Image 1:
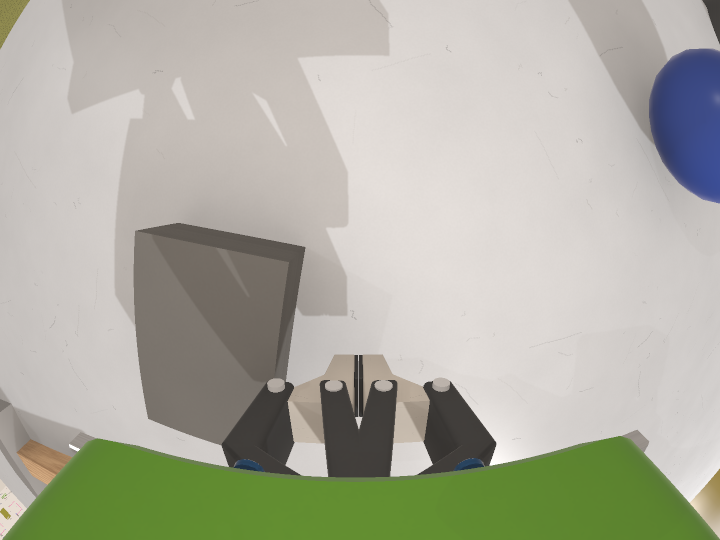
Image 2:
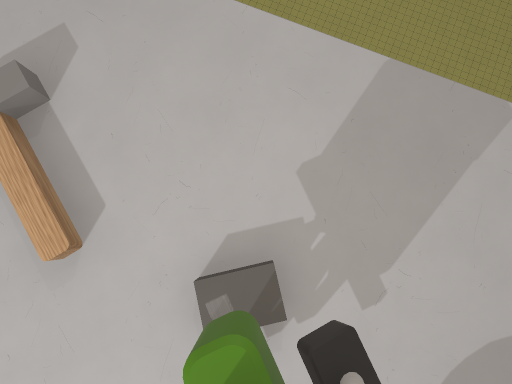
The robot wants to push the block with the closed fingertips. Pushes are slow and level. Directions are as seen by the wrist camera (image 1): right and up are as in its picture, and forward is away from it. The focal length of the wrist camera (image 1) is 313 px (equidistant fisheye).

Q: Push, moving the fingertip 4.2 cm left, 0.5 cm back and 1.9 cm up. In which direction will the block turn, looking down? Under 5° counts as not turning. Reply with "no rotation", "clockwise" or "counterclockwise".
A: counterclockwise

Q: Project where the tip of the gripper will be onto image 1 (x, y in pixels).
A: [230, 317]

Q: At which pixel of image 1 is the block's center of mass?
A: [214, 341]
